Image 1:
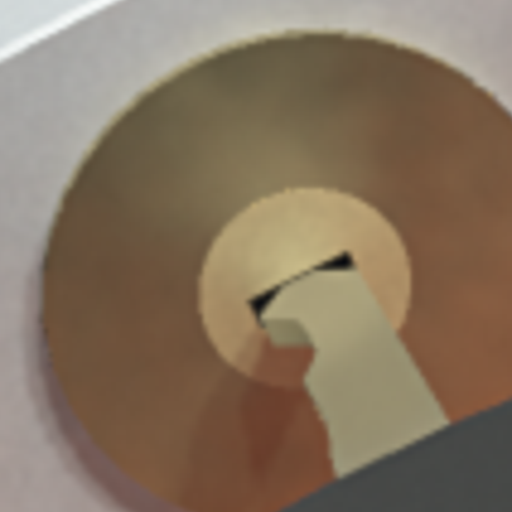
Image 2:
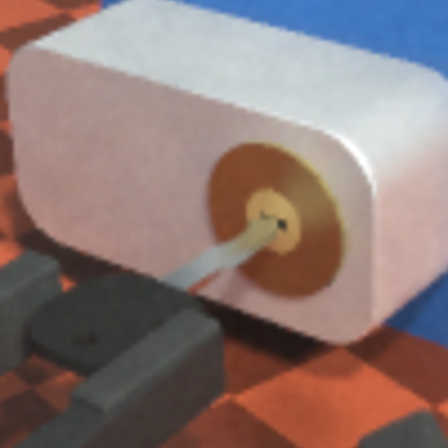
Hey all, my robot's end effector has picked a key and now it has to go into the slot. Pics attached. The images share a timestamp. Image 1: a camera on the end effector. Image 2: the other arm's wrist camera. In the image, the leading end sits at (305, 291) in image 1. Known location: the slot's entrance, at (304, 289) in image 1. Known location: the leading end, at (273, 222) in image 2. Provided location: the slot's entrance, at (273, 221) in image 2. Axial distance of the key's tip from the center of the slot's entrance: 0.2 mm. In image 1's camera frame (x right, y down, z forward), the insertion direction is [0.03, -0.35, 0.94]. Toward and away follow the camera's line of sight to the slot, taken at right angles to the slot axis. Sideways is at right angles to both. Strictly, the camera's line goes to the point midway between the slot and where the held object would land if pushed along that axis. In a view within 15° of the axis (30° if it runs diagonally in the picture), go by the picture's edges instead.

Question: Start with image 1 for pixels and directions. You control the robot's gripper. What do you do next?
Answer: It's lined up and straight, so slide it straight in.

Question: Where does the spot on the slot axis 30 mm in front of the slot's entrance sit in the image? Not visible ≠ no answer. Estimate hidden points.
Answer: (404, 476)

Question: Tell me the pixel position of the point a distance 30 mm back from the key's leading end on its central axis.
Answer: (405, 478)

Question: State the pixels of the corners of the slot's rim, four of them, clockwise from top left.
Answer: (246, 300), (348, 249), (362, 279), (261, 329)

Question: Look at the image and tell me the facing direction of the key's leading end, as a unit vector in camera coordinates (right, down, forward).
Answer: [0.03, -0.35, 0.94]

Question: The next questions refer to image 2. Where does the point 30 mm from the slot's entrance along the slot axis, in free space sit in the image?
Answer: (167, 291)

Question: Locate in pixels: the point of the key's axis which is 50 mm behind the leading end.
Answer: (87, 345)

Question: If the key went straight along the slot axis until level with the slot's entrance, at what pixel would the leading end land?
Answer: (273, 221)

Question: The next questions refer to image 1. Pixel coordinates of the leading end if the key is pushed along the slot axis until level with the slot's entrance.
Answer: (305, 290)

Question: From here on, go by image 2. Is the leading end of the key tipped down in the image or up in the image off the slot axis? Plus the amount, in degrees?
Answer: 0 degrees
